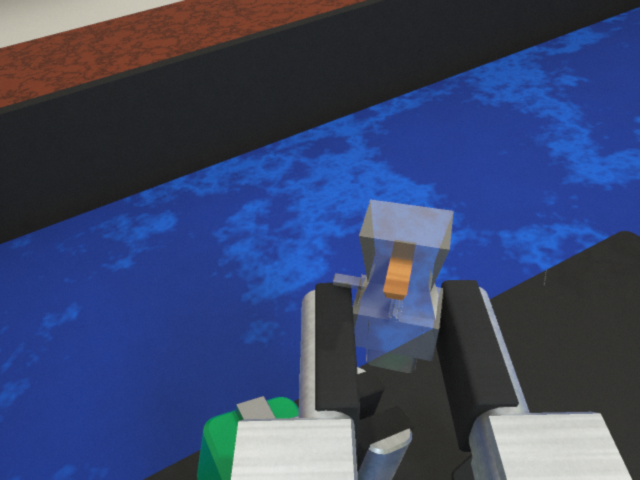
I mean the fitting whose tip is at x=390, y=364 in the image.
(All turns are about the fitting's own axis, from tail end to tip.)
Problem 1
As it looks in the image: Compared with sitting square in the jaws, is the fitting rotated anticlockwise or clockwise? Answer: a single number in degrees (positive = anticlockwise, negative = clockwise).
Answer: -15
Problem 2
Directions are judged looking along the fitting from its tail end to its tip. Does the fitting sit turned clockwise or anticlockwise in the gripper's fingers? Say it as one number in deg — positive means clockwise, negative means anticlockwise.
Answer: 15
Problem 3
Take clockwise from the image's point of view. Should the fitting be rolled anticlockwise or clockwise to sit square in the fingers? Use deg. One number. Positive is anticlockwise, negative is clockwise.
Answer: 15
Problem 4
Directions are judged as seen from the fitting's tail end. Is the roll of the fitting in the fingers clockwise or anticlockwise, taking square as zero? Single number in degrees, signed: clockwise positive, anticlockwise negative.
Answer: 15
